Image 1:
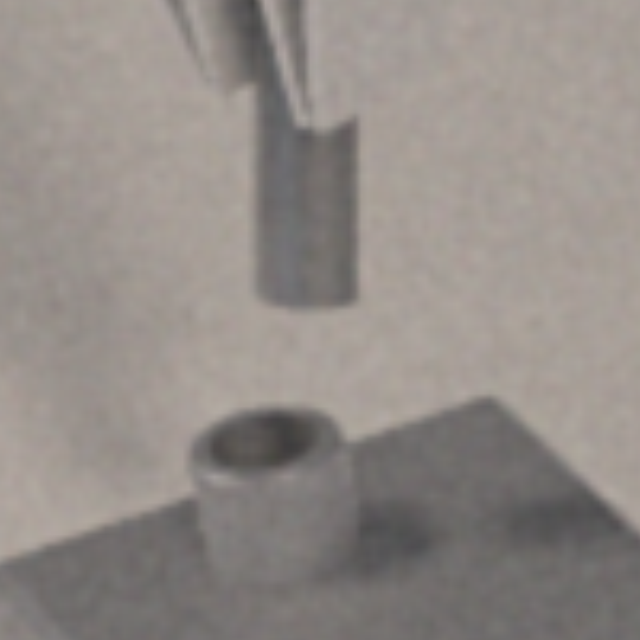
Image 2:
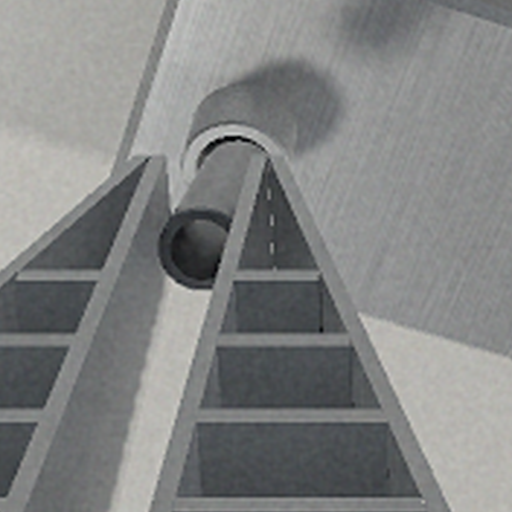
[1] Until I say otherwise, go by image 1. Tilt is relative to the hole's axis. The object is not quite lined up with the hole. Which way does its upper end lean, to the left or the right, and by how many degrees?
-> To the right, 11°
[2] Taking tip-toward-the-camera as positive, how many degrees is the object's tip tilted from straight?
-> 9 degrees
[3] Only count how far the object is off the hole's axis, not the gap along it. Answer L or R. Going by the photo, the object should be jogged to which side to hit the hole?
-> L
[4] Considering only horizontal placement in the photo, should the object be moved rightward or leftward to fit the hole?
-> It should be moved leftward.
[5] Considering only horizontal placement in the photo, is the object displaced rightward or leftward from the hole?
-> It's displaced rightward.
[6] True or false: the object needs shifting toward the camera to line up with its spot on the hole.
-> True
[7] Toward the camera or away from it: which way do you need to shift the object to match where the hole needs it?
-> Toward
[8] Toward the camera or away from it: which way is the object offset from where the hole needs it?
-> Away
